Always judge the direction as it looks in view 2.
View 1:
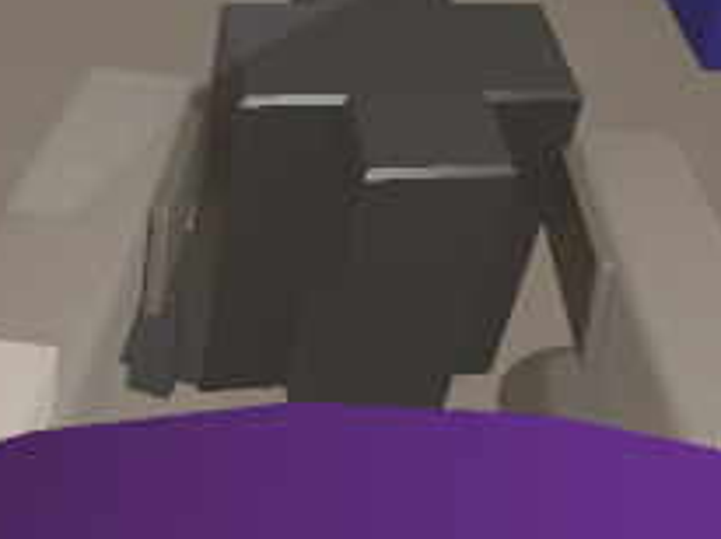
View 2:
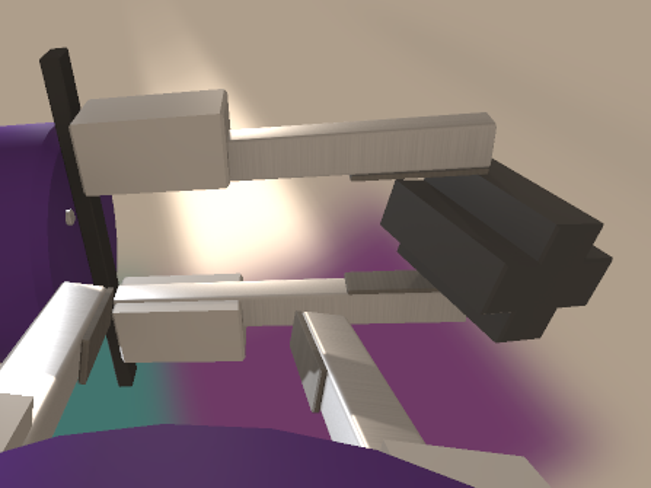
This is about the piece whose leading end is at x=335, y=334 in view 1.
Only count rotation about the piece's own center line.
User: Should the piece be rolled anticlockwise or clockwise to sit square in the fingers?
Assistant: Anticlockwise

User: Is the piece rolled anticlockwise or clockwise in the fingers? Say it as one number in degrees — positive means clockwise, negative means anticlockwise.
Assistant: +15
